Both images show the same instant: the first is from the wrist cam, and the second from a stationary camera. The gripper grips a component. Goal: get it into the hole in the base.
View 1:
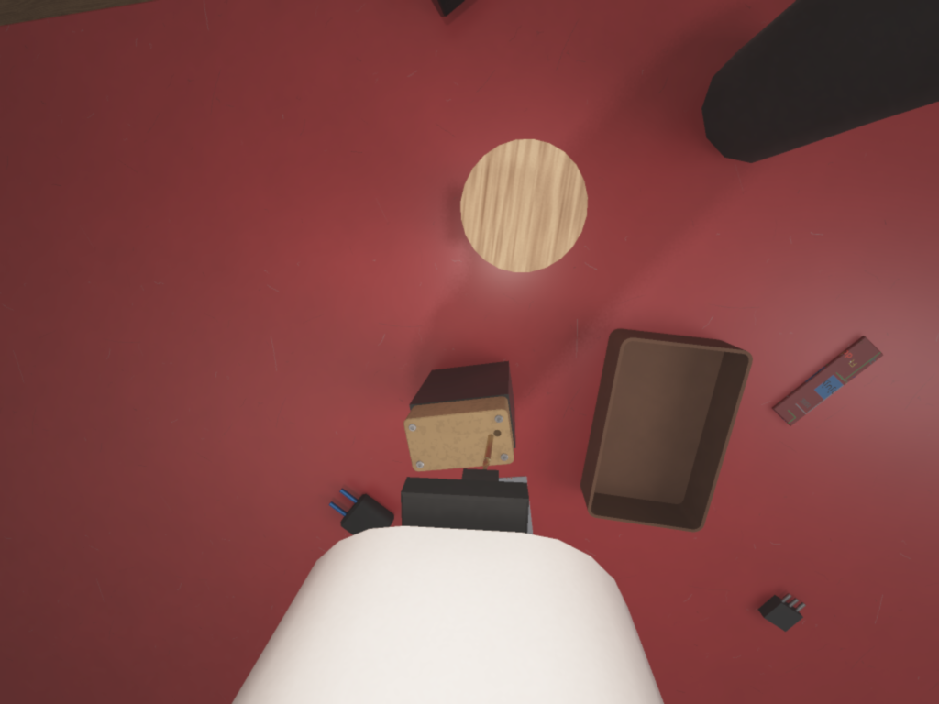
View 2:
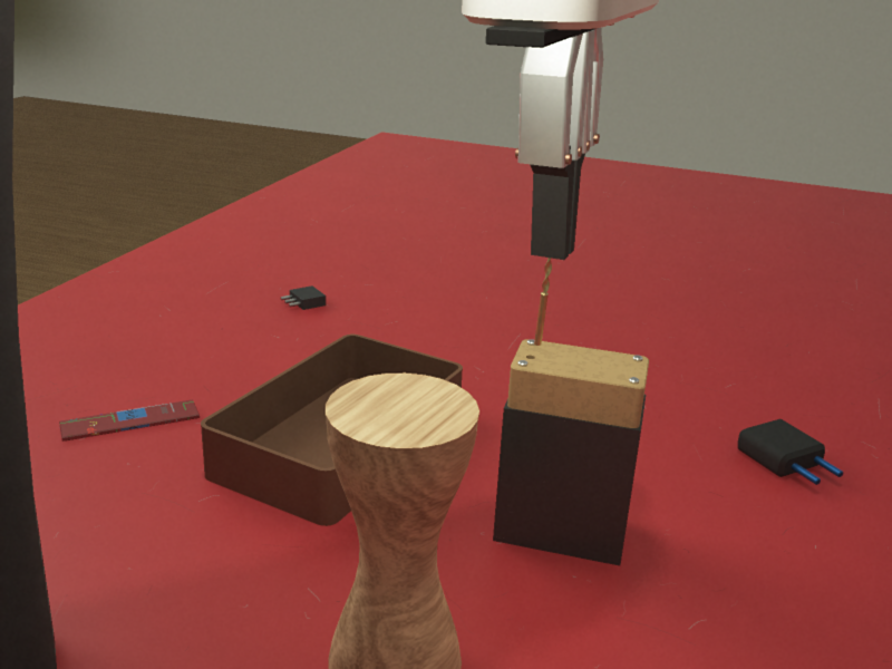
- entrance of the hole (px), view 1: (497, 433)
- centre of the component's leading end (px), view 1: (490, 436)
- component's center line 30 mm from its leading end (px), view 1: (486, 464)
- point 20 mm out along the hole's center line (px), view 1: (496, 449)
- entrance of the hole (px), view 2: (530, 357)
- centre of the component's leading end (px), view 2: (537, 344)
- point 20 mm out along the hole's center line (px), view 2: (534, 319)
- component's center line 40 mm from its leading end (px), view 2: (548, 266)
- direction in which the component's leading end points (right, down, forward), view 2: [-0.08, 0.91, 0.41]
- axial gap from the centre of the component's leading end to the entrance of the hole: 8.4 mm
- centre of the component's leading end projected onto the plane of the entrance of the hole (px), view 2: (536, 360)
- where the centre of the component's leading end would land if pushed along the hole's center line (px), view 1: (491, 429)

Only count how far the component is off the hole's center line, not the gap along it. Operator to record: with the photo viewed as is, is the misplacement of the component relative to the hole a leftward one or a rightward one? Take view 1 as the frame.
Leftward

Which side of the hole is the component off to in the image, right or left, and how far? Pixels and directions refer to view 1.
Left, 3.6 mm

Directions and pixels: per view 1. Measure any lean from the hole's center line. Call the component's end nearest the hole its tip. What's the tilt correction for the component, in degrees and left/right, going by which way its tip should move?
2° left

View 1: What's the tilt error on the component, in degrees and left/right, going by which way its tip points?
2° right

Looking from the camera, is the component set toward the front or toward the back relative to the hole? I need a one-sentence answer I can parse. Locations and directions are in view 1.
It is set toward the front.

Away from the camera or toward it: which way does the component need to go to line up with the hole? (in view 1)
away

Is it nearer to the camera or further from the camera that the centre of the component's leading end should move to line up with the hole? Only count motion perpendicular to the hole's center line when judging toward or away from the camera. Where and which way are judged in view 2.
further

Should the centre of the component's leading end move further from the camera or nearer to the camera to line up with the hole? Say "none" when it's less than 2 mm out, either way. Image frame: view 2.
further

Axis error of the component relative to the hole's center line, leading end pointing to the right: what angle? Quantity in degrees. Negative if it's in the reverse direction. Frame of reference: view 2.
-2

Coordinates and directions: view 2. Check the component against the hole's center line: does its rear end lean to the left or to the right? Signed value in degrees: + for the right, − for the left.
2

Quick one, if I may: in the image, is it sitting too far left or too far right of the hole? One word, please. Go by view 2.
right

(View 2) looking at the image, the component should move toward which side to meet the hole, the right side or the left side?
the left side
